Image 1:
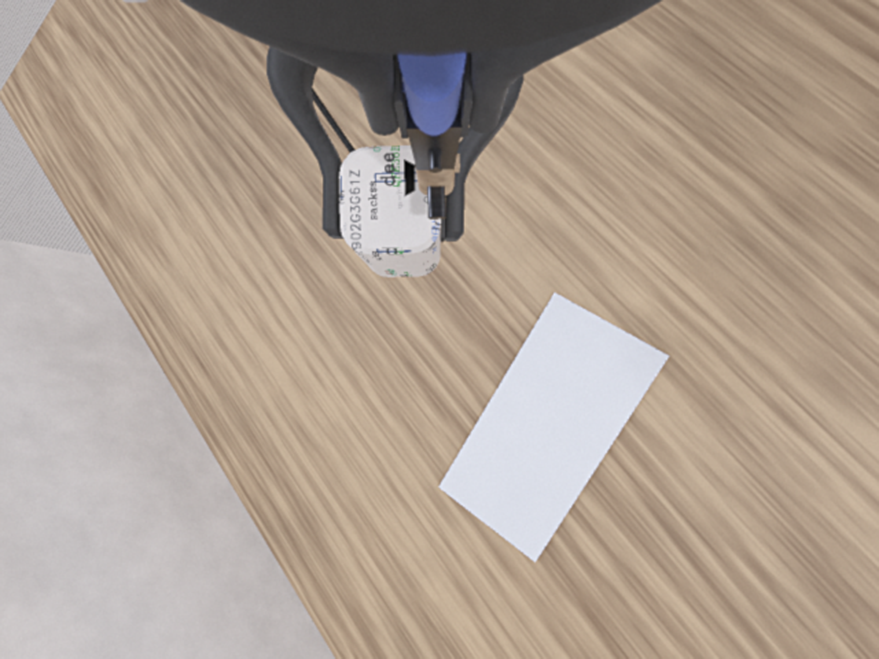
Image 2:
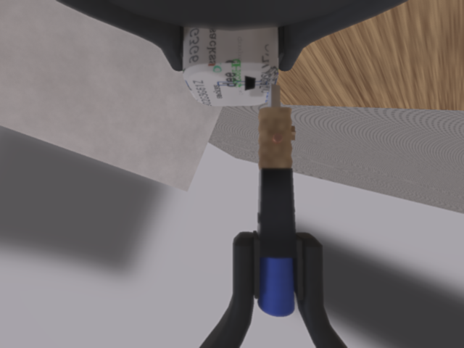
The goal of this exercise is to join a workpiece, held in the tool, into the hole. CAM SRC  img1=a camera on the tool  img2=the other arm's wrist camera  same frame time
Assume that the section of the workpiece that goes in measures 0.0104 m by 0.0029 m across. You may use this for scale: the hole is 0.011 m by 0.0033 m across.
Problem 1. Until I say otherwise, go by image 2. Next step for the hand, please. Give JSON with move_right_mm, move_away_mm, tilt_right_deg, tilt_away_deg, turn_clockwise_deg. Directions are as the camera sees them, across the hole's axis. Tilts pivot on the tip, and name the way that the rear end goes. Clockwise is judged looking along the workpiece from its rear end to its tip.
{"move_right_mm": -7.4, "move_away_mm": -2.1, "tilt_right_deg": 0, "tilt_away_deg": 0, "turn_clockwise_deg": 0}
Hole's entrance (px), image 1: (409, 177)
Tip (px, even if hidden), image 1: (435, 180)
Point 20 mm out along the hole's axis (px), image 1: (404, 151)
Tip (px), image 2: (273, 90)
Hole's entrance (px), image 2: (250, 83)
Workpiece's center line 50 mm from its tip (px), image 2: (275, 253)
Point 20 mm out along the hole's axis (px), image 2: (250, 147)
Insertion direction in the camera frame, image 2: [0.00, -1.00, 0.09]
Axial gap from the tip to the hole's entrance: 2 mm
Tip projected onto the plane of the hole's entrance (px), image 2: (273, 85)
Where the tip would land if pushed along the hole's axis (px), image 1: (436, 182)
